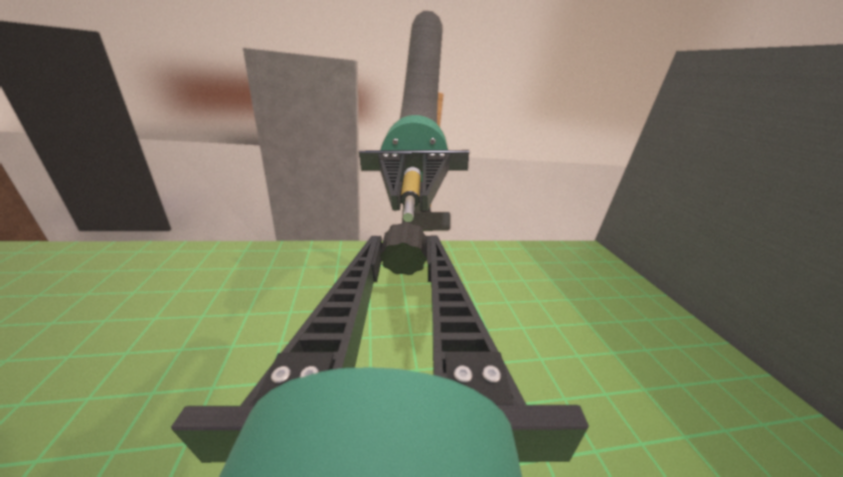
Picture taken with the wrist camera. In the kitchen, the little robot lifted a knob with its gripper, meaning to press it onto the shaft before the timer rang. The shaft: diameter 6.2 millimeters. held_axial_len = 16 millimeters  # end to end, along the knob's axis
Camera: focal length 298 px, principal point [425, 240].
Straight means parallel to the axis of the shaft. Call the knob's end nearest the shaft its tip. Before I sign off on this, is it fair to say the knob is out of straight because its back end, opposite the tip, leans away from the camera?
Yes

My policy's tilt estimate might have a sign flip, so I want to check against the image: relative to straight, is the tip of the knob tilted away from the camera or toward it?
The tip is tilted toward the camera.

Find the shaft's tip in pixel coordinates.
[408, 217]

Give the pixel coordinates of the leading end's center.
[405, 238]

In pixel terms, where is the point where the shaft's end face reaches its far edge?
[407, 221]

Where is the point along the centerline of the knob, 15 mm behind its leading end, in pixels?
[403, 258]

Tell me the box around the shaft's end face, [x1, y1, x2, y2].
[403, 212, 413, 221]

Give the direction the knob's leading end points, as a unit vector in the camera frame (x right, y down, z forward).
[0.03, -0.67, 0.74]

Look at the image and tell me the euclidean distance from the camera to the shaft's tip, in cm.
18.4 cm

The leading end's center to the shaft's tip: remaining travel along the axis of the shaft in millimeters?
24.8 mm

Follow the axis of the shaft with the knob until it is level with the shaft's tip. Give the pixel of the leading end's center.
[408, 217]

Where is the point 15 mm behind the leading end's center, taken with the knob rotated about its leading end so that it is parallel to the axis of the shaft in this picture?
[404, 254]

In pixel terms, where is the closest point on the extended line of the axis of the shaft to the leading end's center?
[405, 238]
